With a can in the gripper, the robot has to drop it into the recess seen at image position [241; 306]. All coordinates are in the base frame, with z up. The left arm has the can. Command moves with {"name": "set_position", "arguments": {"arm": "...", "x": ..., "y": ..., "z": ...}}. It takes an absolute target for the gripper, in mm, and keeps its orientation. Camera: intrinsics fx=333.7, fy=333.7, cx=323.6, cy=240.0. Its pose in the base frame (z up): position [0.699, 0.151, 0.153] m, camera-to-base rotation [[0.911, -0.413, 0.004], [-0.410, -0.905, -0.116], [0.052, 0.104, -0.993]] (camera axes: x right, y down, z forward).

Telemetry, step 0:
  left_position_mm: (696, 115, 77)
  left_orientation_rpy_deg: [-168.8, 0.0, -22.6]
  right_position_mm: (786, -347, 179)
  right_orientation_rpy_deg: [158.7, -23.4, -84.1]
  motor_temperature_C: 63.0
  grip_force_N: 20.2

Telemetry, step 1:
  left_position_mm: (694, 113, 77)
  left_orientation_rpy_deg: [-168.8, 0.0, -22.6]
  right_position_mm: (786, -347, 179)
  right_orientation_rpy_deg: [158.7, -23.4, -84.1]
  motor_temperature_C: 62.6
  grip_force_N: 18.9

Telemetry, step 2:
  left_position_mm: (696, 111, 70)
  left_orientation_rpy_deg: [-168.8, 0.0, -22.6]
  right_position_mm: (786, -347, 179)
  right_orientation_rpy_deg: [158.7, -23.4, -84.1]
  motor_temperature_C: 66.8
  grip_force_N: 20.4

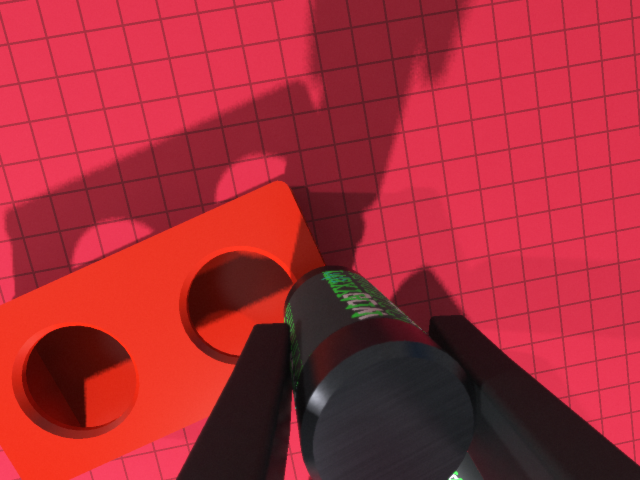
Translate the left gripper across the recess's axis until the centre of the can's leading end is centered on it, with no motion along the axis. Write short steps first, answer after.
Now at (696, 111, 70)
Move by (-30, 14, 0)
x: 696 - 30 = 666
y: 111 + 14 = 125
z: 70 + 0 = 70
Answer: {"name": "set_position", "arguments": {"arm": "left", "x": 666, "y": 125, "z": 70}}
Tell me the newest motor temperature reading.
66.8 C
